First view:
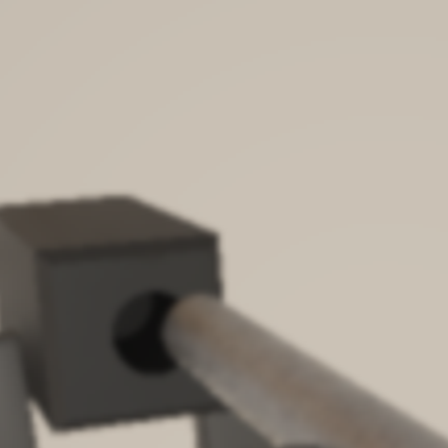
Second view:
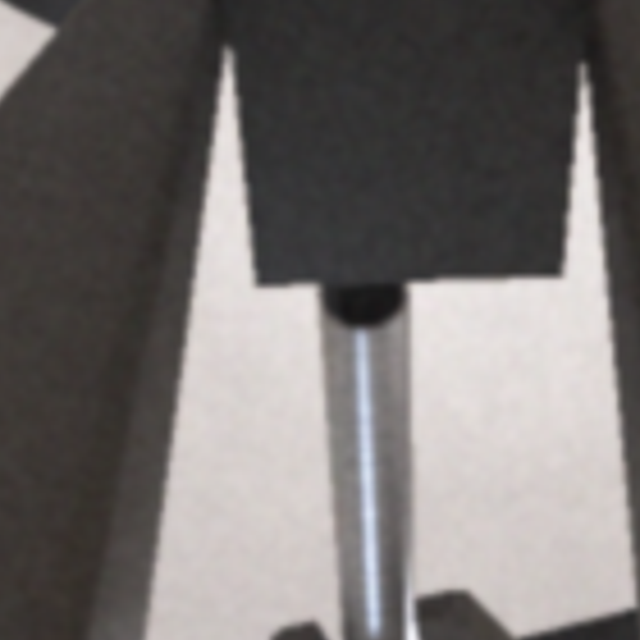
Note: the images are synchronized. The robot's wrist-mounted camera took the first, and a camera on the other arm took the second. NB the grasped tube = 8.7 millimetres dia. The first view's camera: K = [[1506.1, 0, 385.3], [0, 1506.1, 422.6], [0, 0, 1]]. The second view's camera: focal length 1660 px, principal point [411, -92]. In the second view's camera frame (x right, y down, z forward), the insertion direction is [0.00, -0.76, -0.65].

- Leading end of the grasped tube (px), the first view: [201, 332]
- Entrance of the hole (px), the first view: [154, 333]
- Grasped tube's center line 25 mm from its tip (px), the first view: [255, 371]
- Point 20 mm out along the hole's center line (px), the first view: [188, 361]
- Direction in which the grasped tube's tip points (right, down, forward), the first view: [-0.34, -0.22, 0.92]
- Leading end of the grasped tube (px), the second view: [363, 292]
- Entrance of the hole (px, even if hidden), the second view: [380, 179]
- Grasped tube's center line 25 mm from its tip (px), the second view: [369, 441]
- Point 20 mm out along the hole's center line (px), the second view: [383, 322]
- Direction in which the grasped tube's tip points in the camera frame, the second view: [-0.01, -0.76, -0.65]
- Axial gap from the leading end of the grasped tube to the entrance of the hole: 19.9 mm
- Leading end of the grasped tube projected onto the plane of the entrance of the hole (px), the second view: [358, 150]
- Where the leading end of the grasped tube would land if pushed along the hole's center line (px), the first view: [166, 307]
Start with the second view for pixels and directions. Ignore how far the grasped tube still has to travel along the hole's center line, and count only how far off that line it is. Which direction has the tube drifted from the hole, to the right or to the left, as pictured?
It has drifted to the left.
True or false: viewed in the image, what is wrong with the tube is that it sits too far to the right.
False
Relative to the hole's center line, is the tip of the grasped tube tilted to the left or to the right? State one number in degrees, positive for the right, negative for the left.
0
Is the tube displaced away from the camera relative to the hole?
Yes
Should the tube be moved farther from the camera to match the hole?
No
